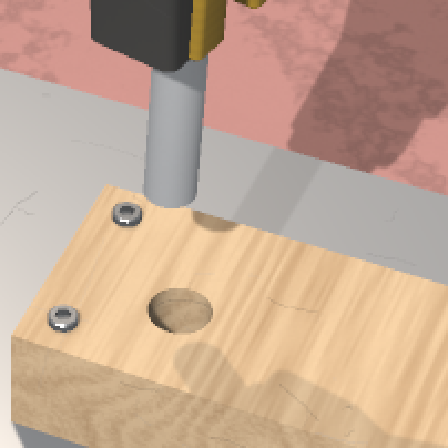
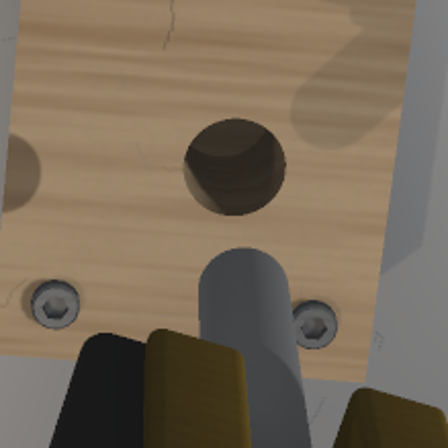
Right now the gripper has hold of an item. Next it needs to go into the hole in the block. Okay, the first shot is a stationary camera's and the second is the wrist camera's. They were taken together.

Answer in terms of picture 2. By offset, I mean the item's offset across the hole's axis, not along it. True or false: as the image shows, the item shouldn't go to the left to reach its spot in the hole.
True
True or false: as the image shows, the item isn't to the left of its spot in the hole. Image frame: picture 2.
False
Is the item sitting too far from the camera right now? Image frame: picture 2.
Yes
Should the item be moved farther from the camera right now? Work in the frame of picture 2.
No
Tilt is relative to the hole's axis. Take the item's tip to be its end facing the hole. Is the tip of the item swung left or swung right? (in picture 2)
It's swung right.
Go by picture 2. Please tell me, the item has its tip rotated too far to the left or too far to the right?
Too far to the right.
